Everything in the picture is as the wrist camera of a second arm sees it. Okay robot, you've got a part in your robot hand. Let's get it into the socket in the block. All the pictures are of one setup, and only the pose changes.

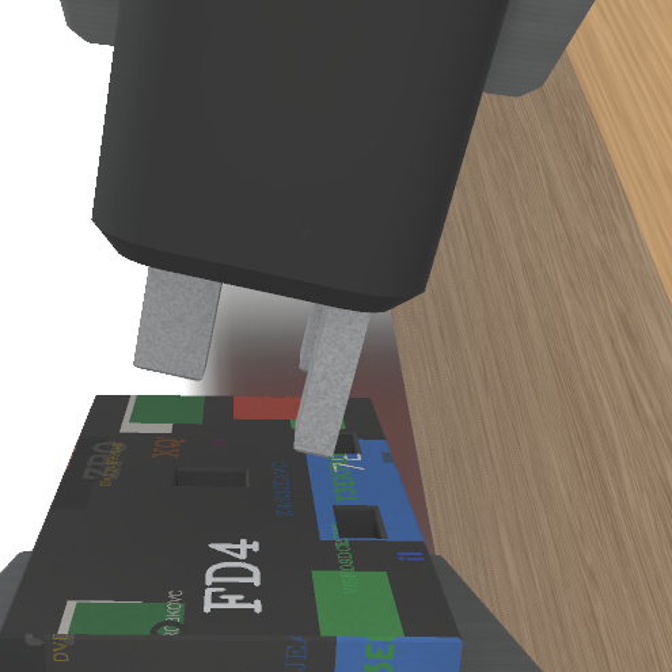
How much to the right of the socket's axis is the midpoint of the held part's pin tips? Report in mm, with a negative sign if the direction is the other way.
-4.9
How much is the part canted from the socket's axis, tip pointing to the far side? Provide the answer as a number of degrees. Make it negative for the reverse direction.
3
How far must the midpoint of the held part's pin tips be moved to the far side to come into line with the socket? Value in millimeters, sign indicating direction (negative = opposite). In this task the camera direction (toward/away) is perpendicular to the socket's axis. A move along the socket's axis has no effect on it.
3.5
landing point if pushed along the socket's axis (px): [231, 489]
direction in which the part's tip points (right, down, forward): [-0.20, 0.90, 0.40]
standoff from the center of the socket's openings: 13.6 mm

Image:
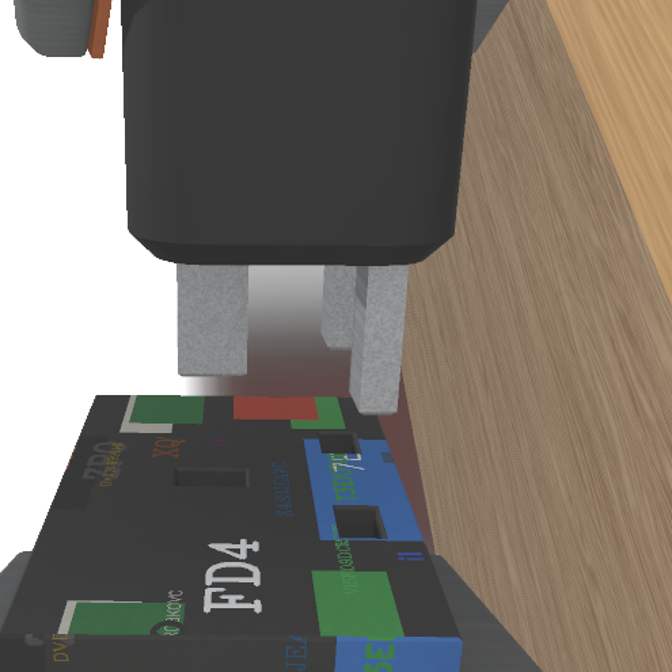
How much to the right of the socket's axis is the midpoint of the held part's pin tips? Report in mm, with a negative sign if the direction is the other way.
0.0
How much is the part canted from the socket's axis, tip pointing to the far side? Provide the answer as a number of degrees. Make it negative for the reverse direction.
0
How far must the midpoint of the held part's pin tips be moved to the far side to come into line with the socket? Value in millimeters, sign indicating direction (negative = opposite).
0.0
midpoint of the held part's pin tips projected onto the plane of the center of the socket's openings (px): [271, 477]
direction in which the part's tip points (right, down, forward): [-0.02, 0.93, 0.35]
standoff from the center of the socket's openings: 13.9 mm

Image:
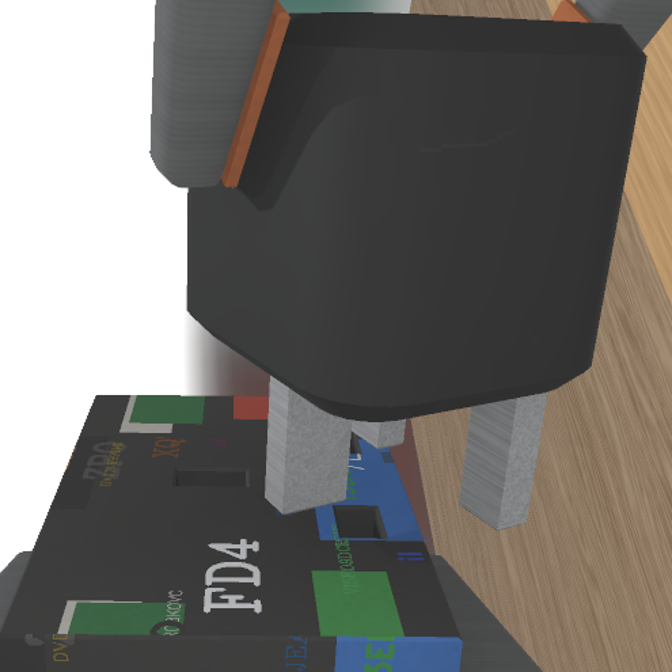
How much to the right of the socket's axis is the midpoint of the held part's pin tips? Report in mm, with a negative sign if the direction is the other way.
10.7
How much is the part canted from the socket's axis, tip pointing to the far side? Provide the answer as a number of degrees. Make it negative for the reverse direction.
1
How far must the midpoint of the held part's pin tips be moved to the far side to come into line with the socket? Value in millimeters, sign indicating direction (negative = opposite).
7.8
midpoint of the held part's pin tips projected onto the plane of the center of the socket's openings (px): [360, 512]
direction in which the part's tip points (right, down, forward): [-0.03, 0.93, 0.36]
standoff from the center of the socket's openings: 2.9 mm

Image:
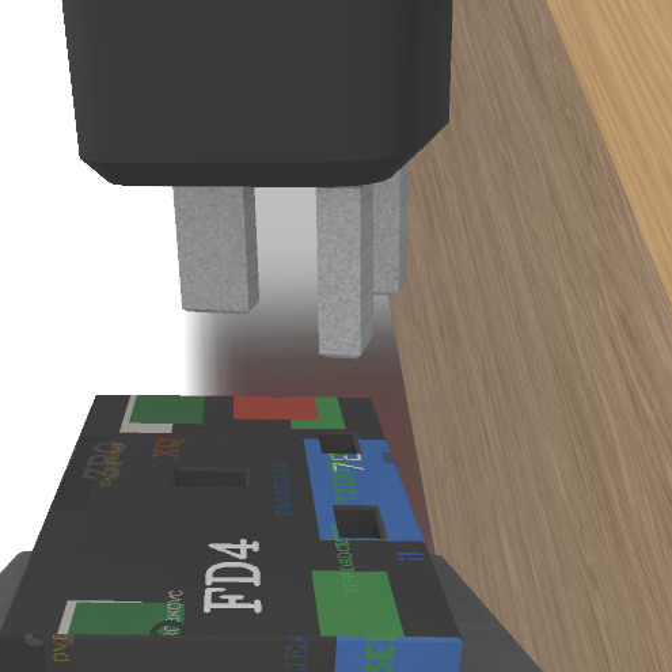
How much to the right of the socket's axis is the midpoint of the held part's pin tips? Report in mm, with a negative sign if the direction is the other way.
0.8
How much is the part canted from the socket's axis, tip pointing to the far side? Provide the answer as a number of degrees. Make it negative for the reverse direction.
1
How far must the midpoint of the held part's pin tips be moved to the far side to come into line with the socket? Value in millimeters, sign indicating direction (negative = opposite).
3.3
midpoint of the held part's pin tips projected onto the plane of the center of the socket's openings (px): [278, 489]
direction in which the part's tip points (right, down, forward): [0.05, 0.93, 0.37]
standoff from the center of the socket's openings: 22.2 mm

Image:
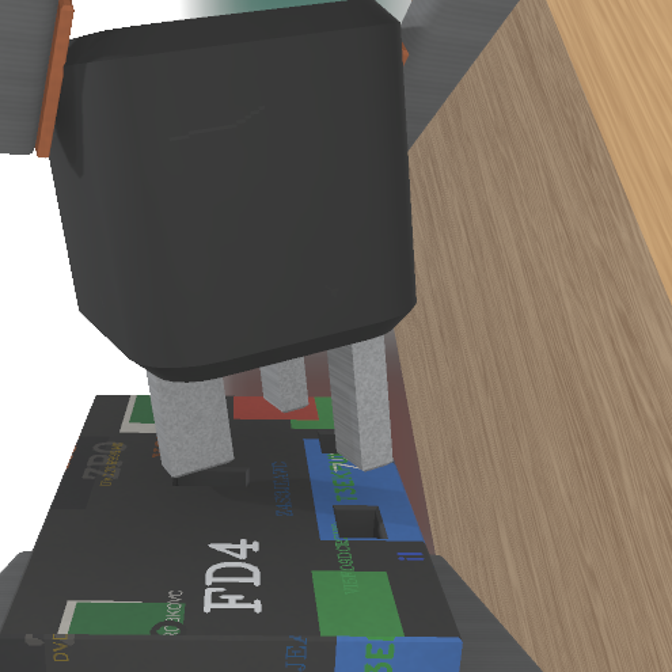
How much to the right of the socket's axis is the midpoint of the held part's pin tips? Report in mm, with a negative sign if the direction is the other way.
-2.3
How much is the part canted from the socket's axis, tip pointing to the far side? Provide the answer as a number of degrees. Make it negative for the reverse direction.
0
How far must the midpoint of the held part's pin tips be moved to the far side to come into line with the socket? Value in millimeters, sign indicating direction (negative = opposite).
-1.9
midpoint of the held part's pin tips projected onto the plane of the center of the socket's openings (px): [254, 470]
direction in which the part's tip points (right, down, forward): [0.12, 0.93, 0.35]
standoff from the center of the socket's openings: 2.8 mm

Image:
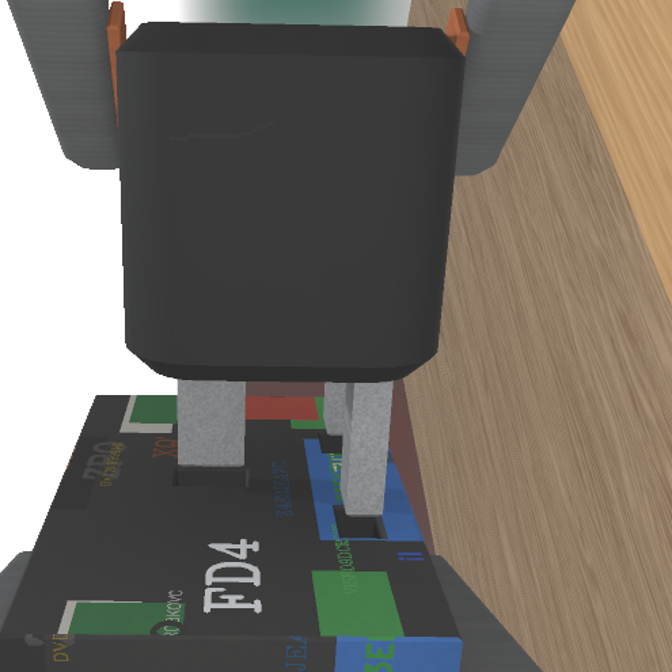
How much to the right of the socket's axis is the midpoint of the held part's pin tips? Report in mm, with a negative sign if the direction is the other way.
0.0
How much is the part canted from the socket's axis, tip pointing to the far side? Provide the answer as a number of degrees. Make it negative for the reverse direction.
0
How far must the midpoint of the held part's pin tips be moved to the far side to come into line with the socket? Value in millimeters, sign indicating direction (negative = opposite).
0.0
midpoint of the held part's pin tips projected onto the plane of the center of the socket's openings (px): [271, 477]
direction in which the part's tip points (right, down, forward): [-0.02, 0.93, 0.35]
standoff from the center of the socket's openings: 2.1 mm

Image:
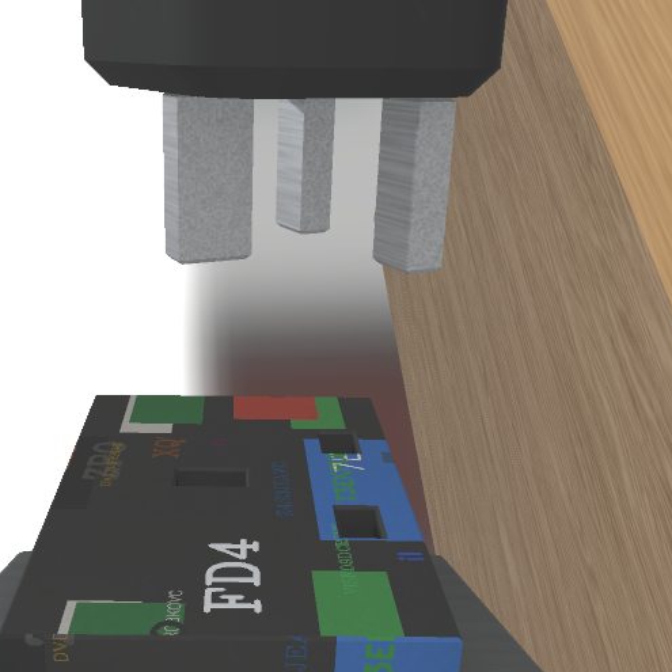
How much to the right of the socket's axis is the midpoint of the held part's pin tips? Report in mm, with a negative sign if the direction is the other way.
-0.6
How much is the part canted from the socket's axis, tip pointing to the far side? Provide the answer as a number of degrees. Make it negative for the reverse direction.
0
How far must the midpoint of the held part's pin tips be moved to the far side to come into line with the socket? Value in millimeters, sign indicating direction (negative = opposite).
5.6
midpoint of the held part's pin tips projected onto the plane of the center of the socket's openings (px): [266, 497]
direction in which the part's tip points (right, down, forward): [-0.01, 0.94, 0.35]
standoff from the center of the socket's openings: 29.3 mm

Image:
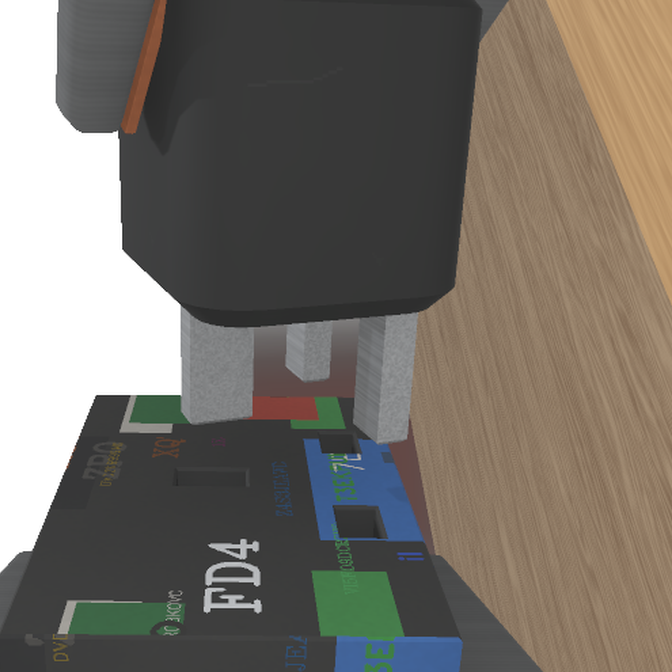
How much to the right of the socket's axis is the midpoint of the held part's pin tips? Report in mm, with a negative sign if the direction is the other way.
-0.2
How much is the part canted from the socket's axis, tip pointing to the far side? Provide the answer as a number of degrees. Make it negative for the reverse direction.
0
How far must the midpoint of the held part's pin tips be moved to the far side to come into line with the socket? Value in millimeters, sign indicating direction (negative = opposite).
-5.9
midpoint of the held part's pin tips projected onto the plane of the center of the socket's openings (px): [271, 457]
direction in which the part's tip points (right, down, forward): [-0.02, 0.93, 0.35]
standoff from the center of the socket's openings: 6.5 mm
